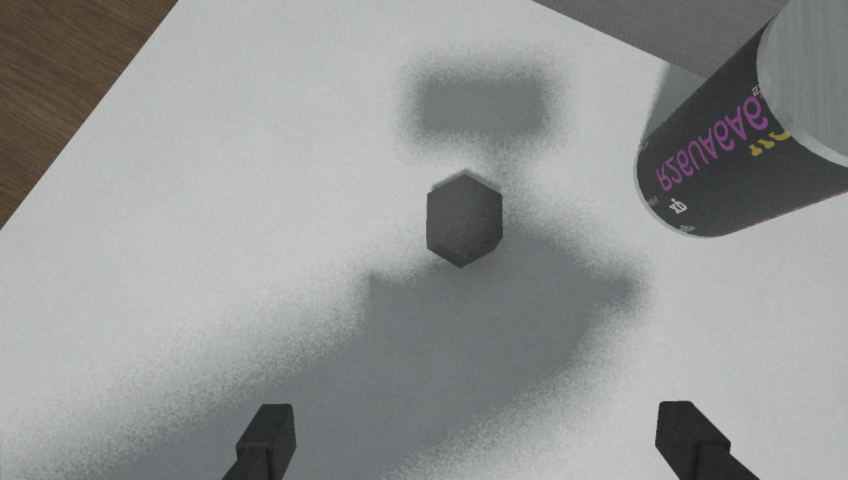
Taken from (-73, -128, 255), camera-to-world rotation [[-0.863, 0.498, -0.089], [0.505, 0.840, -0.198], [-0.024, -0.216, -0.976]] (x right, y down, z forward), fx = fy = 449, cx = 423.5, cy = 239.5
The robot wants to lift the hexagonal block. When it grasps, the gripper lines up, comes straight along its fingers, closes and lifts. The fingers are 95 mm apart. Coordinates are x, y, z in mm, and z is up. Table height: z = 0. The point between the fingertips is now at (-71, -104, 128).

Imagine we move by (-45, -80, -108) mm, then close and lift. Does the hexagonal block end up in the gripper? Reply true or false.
true

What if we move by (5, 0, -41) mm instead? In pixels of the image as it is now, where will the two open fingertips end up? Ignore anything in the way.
(318, 411) and (588, 409)

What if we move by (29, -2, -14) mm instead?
(218, 462) and (545, 460)

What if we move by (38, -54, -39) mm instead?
(169, 325) and (427, 322)

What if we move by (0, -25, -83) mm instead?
(325, 341) and (534, 339)
